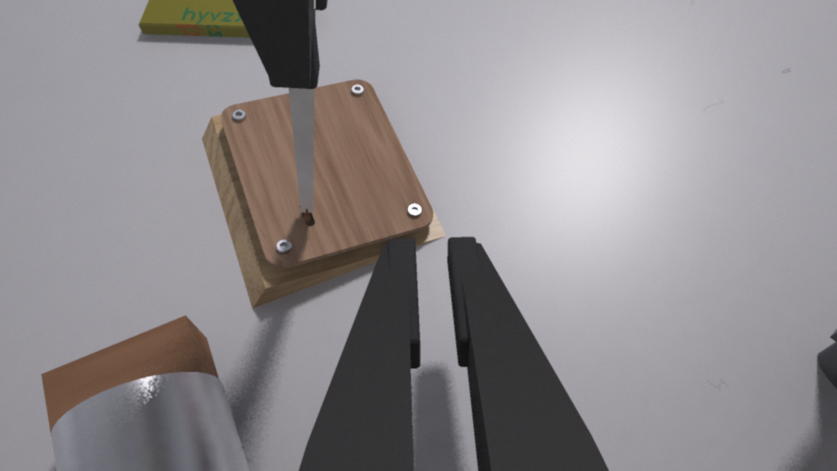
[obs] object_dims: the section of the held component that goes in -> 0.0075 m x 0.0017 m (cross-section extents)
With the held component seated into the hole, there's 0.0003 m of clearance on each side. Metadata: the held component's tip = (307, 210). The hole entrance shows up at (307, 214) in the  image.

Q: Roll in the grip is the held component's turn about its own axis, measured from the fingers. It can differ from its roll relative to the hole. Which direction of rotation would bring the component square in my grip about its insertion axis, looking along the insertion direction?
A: Clockwise
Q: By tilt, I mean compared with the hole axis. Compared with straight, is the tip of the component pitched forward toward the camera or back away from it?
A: The tip is pitched back away from the camera.
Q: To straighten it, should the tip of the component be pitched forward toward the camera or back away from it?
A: The tip should be pitched forward toward the camera.
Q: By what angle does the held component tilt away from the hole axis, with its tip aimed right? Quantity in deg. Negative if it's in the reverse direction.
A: -1.0
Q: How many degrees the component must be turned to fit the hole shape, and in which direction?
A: 16.1° counterclockwise
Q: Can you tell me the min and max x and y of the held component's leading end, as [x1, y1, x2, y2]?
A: [303, 199, 310, 222]
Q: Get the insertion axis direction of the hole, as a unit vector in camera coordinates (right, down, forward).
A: [-0.10, 0.54, 0.84]
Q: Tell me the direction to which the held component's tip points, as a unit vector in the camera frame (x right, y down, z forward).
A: [-0.13, 0.47, 0.87]
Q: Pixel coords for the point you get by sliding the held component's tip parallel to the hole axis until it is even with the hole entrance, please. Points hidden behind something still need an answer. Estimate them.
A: (307, 214)
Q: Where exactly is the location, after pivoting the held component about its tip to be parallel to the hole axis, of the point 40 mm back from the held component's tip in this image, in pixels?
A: (299, 110)
